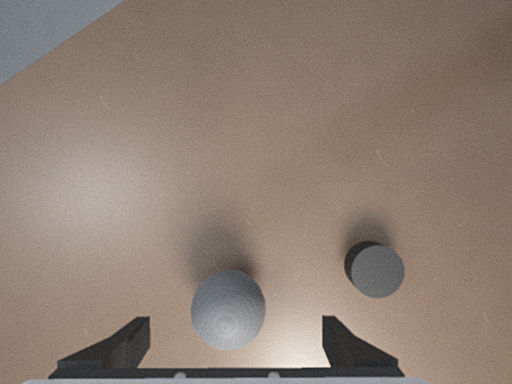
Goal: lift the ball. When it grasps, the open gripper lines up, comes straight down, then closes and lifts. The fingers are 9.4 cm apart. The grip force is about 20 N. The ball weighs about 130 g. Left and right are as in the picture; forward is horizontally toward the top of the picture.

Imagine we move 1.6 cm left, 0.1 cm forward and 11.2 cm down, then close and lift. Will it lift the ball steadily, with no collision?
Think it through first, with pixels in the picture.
Open fingertips: (174, 271) and (277, 270)
Their height above the table: 5.8 cm
Way in: clear.
Between the pads: nothing. They close 0.5 cm to the side of it.
Answer: No
